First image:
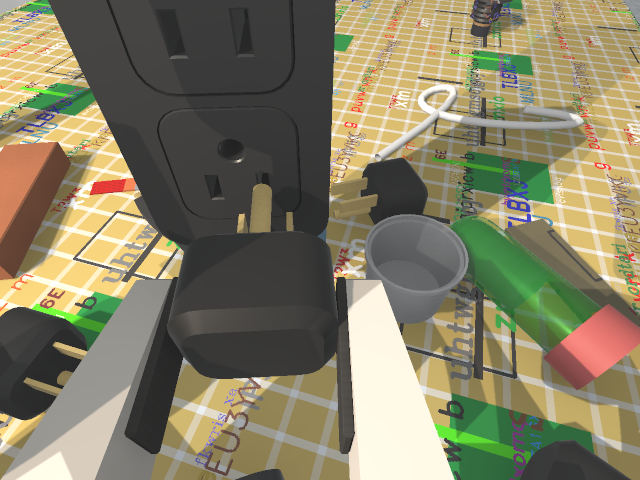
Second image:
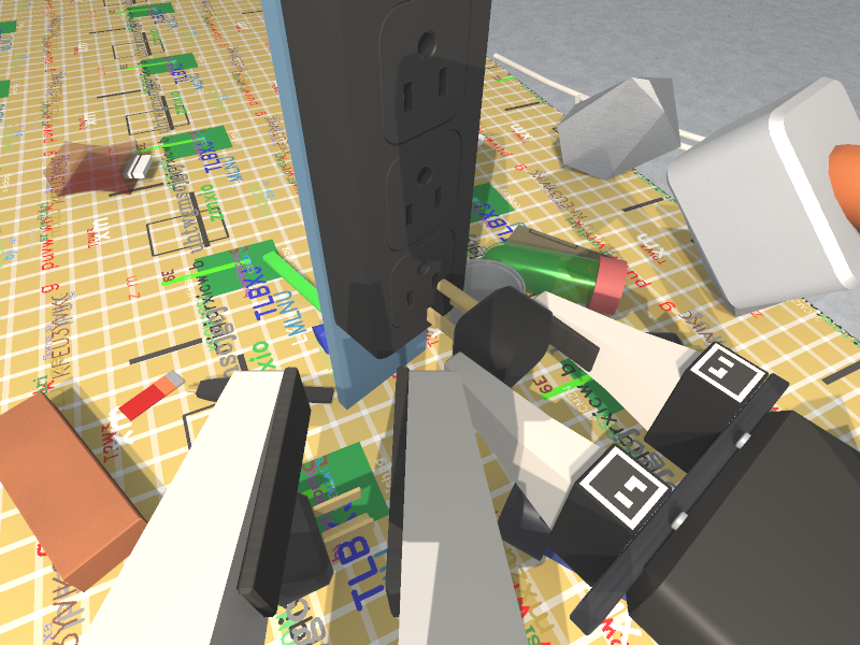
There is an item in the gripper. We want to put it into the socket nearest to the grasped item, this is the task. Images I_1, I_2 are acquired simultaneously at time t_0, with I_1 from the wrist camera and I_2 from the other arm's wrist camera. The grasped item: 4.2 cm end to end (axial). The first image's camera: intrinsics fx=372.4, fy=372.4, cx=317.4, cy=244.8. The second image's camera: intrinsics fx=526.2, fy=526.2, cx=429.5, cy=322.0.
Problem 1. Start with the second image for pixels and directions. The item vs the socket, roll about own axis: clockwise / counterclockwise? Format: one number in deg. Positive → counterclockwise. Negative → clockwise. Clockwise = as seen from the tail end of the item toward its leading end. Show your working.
Across its leading end, its midline runs from x=426, y=304 to x=453, y=286
Matched to the socket, that would run from x=426, y=304 to x=453, y=286
So it's rolled about 0°
=> 0
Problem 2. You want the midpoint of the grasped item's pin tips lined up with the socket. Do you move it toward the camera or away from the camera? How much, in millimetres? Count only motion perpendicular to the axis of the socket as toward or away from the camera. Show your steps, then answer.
The second image: leading end at x=440, y=295, socket at x=423, y=280
The first image: leading end at x=264, y=206, socket at x=236, y=170
Let g be the gap along the axis, d the offset away from the second image's camera, and s the offset downward in the second image
s ≈ 1.0 mm
In the second image it looks 8.3 mm out along the axis: 0.86 g + 0.51 d = 8.3
In the first image it looks 8.5 mm across the axis (right is positive): 0.79 d - 0.62 s = 8.5
Solving: g = 2.8 mm, d = 11.5 mm
=> Toward, 11.5 mm
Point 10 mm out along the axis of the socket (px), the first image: x=232, y=198
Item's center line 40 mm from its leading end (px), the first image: x=257, y=349
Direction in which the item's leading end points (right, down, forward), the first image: [-0.06, -0.76, 0.64]
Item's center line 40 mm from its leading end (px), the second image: x=524, y=355
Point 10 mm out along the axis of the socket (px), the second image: x=443, y=294
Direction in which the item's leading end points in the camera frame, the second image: [-0.71, -0.54, 0.46]
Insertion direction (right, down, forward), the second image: [-0.71, -0.54, 0.46]
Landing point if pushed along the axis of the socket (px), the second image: x=434, y=291
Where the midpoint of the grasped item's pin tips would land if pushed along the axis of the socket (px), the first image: x=265, y=199
